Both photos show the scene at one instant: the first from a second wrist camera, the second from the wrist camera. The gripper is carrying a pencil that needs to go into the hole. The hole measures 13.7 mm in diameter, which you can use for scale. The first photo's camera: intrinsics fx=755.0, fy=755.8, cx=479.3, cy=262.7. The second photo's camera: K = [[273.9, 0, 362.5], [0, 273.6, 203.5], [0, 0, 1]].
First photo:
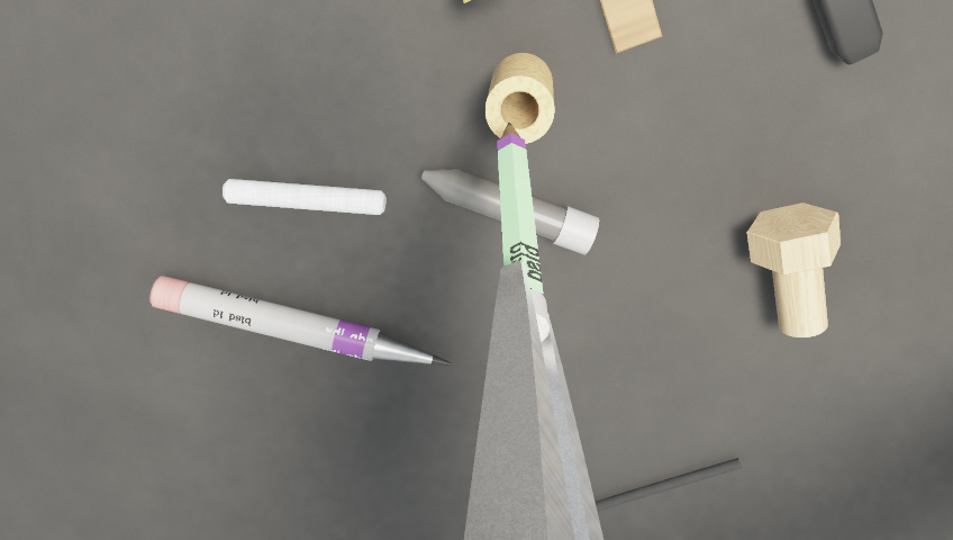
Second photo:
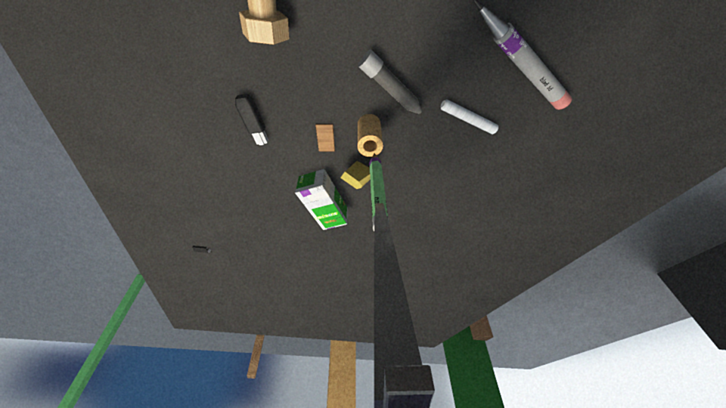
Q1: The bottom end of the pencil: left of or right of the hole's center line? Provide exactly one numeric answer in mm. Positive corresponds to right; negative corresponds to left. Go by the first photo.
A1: -3.2

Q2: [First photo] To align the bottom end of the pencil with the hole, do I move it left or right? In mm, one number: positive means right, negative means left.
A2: 3.2

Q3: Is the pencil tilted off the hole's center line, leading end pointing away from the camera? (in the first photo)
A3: no

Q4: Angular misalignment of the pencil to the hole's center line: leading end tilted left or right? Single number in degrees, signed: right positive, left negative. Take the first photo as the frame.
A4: -5

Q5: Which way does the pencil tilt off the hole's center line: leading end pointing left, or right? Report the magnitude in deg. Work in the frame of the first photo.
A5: left, 5°

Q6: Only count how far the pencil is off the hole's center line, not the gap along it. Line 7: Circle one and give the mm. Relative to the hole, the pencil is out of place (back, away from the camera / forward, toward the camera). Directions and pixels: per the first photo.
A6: Back, away from the camera, 1.7 mm

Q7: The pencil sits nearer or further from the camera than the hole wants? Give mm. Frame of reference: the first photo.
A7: Further, 1.7 mm.
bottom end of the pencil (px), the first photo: (509, 123)
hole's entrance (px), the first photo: (519, 110)
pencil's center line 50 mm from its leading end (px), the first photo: (515, 200)
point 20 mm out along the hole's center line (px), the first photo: (518, 127)
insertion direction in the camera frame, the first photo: [0.07, -0.45, 0.89]
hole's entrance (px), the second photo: (370, 146)
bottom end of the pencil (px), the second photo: (374, 153)
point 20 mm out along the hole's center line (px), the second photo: (370, 159)
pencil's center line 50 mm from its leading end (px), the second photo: (376, 181)
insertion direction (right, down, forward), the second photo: [-0.01, -0.73, 0.68]
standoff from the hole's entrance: 11.4 mm
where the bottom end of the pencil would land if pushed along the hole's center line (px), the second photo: (373, 146)
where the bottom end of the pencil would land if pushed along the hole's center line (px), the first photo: (510, 114)

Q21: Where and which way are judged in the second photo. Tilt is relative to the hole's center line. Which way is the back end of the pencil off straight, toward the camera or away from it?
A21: Toward the camera, by 11°.

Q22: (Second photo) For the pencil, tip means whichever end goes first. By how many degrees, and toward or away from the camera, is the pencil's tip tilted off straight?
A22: 11 degrees, away from the camera.
